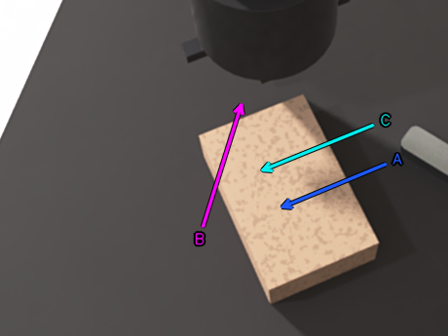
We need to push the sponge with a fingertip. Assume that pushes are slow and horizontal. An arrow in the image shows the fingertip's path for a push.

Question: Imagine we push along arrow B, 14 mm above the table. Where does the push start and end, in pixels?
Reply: From (203, 226) to (241, 105)

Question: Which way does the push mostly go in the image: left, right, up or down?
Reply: up

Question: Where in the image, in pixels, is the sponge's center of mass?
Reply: (287, 197)

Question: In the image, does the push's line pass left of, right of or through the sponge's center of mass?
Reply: Left of it

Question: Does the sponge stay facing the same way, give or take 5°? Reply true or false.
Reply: false
